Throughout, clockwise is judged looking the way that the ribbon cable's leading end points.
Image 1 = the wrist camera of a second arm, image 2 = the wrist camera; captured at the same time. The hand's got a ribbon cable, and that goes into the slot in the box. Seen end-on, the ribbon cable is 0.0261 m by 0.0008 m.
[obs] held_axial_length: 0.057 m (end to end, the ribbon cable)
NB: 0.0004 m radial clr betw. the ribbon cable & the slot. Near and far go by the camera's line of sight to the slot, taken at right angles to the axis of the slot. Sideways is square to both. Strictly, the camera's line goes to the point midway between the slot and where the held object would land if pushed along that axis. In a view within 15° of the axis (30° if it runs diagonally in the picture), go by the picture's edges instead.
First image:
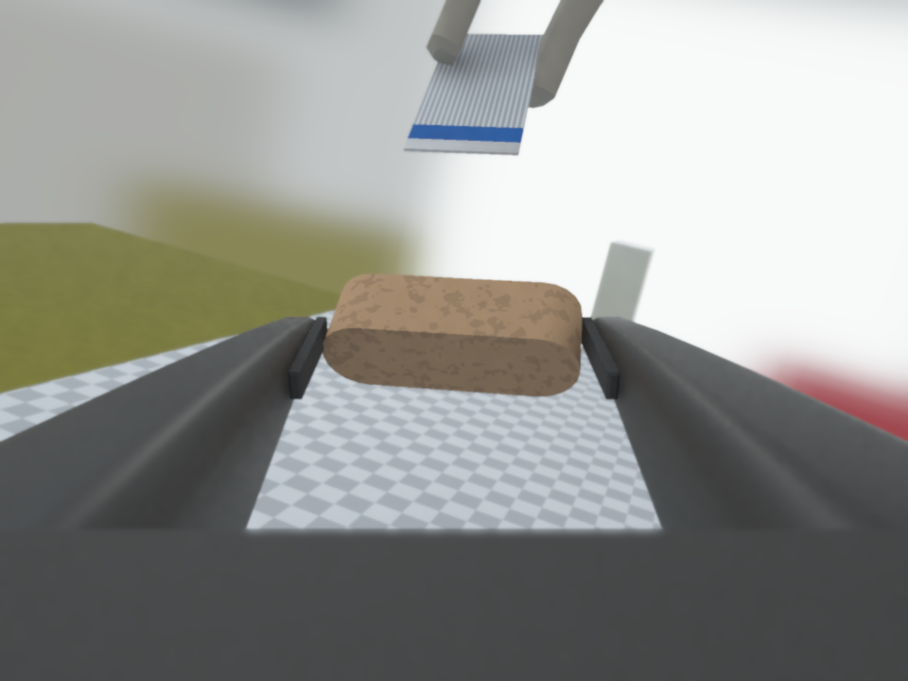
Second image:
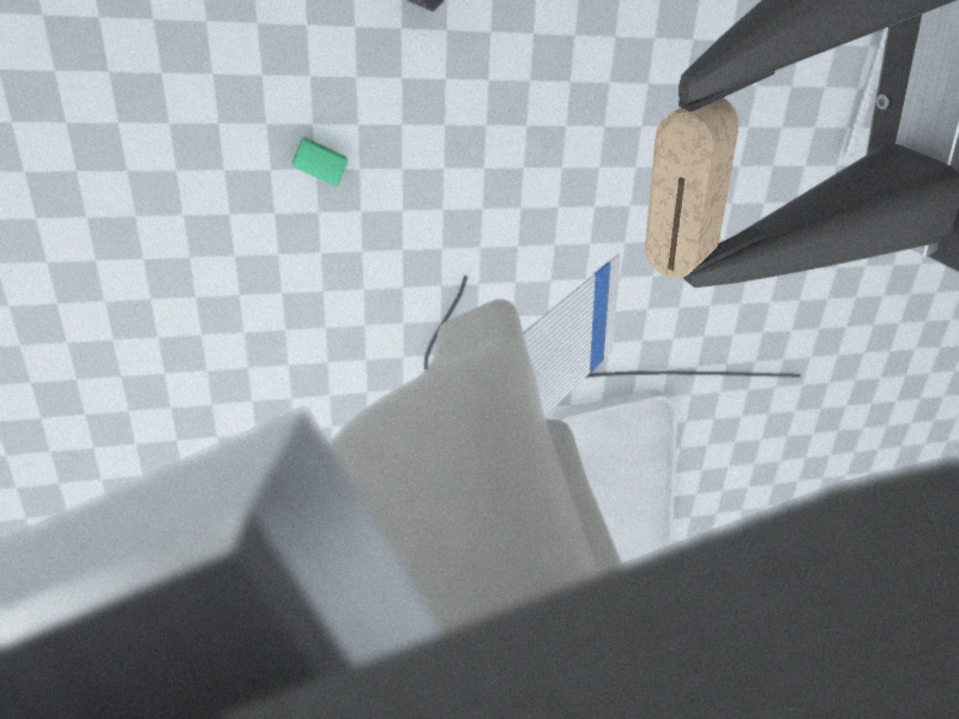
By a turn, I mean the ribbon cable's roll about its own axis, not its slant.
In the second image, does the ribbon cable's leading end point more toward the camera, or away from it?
away

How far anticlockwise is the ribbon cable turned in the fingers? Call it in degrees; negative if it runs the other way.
-27.9

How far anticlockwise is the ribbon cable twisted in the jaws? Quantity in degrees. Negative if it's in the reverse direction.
-27.9
